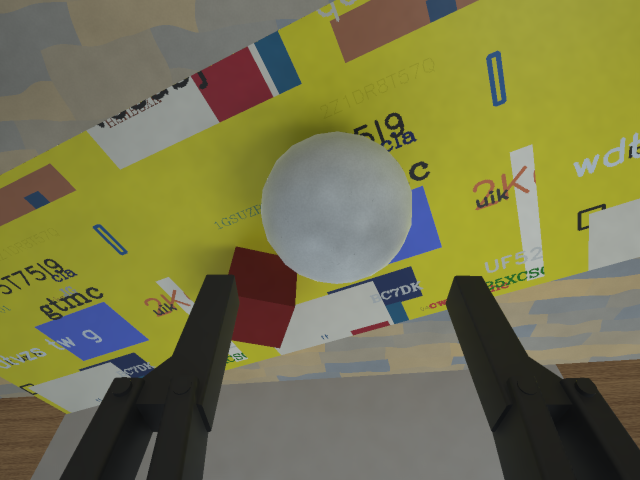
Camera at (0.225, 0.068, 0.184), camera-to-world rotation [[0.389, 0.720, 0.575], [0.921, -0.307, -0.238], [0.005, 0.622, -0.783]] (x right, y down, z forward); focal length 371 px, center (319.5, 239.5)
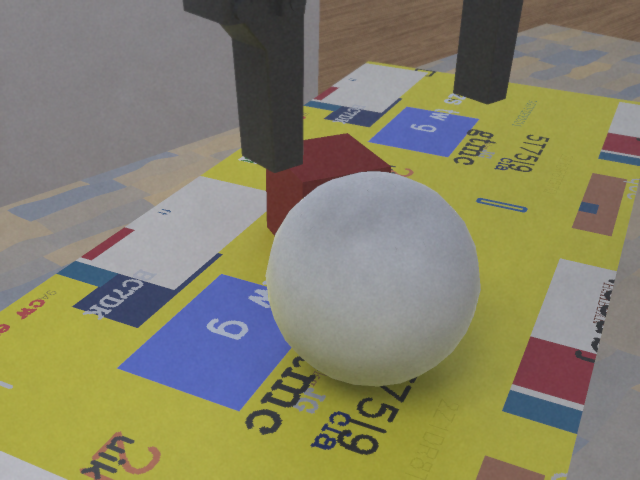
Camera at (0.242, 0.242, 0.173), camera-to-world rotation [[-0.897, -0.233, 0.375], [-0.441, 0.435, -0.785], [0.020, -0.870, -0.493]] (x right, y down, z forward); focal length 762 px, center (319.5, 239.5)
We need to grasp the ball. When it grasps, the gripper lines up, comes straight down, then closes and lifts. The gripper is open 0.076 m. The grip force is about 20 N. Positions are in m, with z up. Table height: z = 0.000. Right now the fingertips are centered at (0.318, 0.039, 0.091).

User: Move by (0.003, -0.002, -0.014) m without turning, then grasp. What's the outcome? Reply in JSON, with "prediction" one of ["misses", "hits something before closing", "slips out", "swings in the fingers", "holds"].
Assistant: {"prediction": "misses"}
